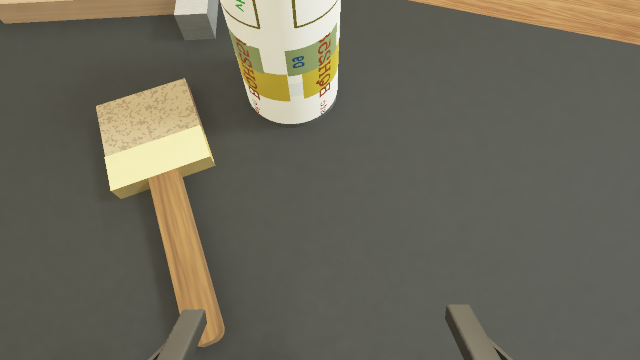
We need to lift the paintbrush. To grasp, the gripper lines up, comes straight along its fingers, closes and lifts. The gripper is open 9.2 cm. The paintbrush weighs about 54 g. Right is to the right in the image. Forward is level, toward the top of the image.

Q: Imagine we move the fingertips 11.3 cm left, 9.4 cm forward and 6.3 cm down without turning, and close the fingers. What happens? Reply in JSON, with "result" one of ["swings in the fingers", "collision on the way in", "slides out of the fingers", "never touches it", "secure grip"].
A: {"result": "secure grip"}

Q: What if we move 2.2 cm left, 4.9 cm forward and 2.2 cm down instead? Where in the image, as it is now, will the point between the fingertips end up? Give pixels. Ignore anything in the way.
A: [281, 215]

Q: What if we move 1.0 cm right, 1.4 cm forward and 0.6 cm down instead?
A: [348, 279]

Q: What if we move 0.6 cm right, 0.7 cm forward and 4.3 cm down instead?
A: [337, 310]

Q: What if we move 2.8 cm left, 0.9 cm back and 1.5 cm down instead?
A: [257, 342]
